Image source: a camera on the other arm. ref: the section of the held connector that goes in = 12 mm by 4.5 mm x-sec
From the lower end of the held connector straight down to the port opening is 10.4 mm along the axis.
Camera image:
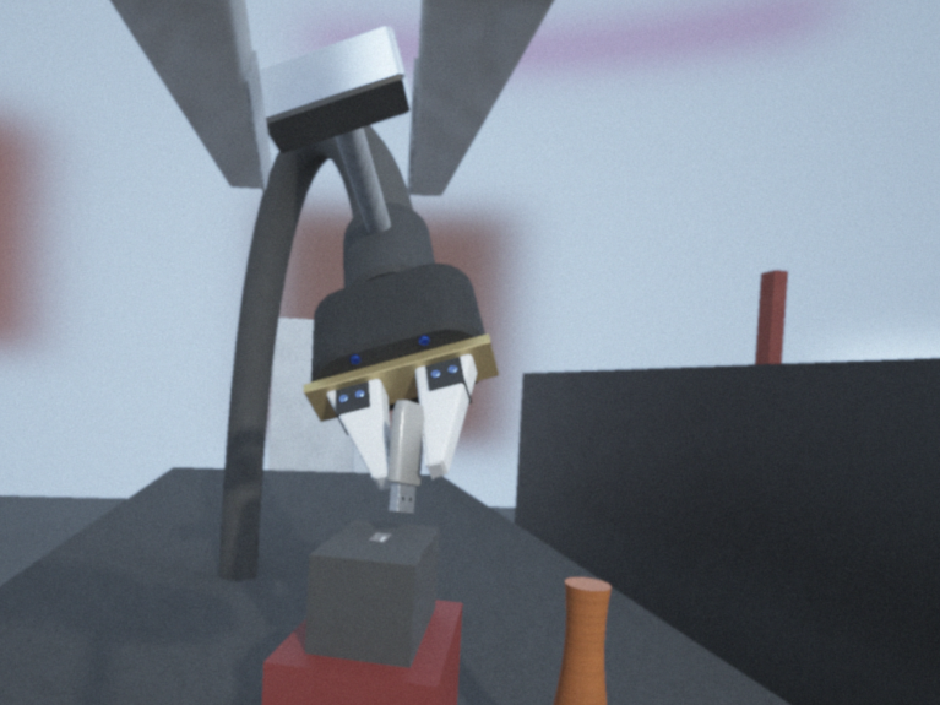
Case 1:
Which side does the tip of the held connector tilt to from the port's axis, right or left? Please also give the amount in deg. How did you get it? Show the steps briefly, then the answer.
Tip at (401, 512)
30 mm back along its center line: (407, 441)
If it were straight, that would be at (404, 441)
The difference has a component of 2.4 px right
At about 2.36 px/mm, that's 2.4 / 2.36 = 1.0 mm
Its upper end leans asin(1.0 / 30) = 2° that way, so its tip points left
So: Left, 2°
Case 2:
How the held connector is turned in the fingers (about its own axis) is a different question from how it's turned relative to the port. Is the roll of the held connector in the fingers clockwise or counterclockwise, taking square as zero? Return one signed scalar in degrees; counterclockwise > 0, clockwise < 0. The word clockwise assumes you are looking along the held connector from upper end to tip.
-24
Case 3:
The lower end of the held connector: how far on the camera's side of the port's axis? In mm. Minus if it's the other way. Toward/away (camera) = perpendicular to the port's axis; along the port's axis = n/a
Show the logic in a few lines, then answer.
Tip at (401, 512), port at (380, 537)
Gap along the axis ≈ 10.4 mm
Pushed straight in, it lands at (400, 536)
Its miss has a component of 1.4 px away from the camera
Scale that way ≈ 0.56 px/mm
Offset = 1.4 / 0.56 = 2.5 mm
So: -2.5
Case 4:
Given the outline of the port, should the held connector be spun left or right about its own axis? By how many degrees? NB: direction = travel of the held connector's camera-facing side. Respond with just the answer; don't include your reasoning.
Right, 26°
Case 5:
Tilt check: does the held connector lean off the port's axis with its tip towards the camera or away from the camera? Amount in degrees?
Towards, 12°
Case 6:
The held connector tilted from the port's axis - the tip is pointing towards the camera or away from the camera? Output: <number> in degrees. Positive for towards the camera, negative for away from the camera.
12
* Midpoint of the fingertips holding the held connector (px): (410, 476)
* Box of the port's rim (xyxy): [370, 533, 389, 541]
